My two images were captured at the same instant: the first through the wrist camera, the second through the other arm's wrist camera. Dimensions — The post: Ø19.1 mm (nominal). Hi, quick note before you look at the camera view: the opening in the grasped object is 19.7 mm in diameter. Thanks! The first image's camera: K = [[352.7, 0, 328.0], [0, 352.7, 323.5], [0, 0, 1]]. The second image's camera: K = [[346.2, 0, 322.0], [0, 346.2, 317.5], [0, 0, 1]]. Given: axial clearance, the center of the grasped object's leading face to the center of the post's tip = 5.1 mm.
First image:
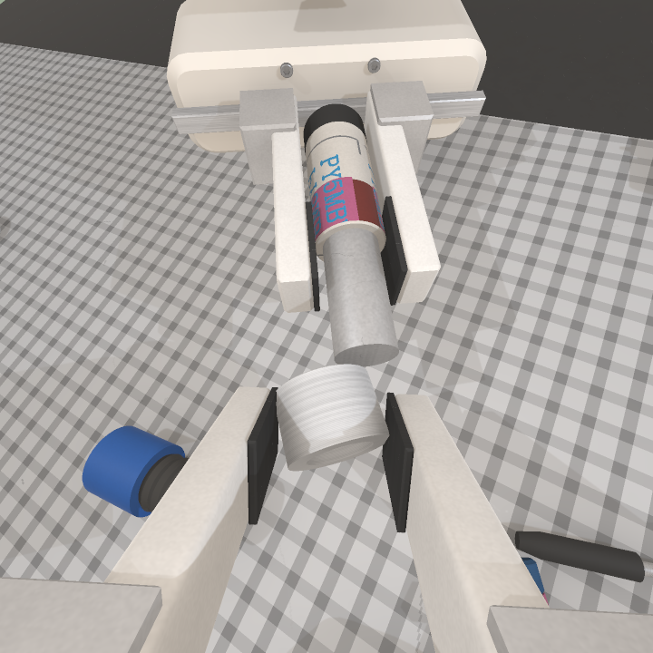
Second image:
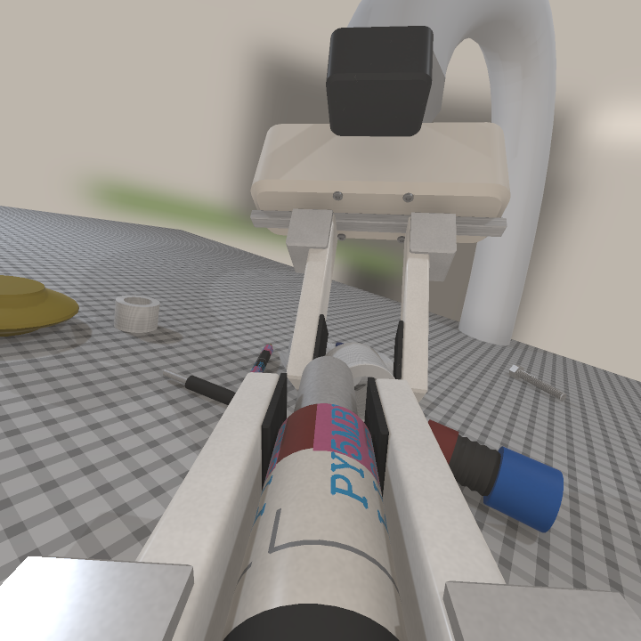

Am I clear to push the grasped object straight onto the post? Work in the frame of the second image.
Not yet. Tilt the grasped object's tail end 10° to the right and 6° further from the camera, pivoting on its leading end. Move the grasped object 1.3 cm to the left and 1.1 cm nearer to the camera. Then push it straight on.
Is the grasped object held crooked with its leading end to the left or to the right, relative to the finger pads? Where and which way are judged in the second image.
Right
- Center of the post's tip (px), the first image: (366, 356)
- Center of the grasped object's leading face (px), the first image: (321, 386)
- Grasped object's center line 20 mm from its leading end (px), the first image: (339, 451)
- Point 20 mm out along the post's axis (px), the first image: (376, 426)
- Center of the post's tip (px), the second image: (327, 380)
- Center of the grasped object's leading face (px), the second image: (362, 398)
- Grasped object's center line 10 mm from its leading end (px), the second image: (356, 385)
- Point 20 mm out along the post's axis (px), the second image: (328, 360)
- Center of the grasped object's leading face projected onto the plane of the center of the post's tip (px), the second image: (363, 405)
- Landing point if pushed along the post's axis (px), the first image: (319, 370)
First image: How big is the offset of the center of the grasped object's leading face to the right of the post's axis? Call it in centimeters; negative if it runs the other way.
-1.5
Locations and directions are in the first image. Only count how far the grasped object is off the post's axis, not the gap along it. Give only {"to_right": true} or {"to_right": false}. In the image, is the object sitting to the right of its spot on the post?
{"to_right": false}
